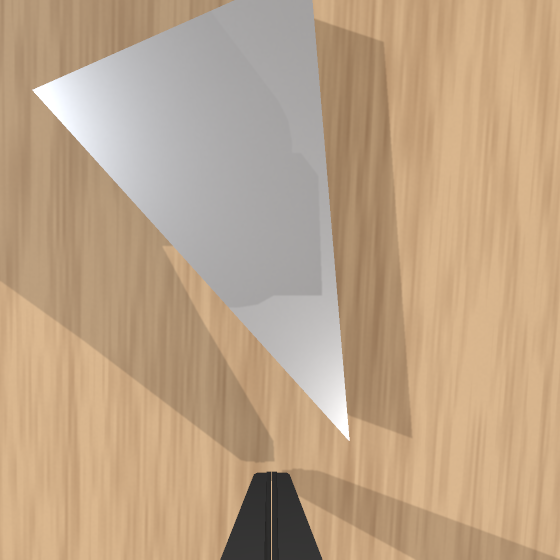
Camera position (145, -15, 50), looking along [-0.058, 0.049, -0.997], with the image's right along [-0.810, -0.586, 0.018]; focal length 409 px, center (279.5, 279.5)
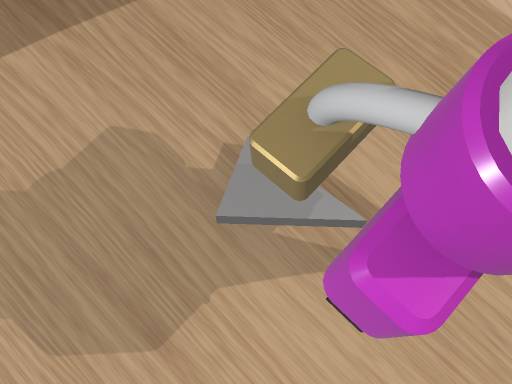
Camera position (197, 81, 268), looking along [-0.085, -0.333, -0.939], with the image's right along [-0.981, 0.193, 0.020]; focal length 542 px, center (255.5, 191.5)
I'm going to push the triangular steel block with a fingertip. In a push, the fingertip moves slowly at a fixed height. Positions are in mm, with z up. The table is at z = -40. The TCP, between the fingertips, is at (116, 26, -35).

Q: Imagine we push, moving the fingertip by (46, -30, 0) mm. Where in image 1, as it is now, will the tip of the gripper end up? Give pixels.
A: (176, 242)

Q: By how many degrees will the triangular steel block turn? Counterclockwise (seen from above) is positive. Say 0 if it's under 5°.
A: 0
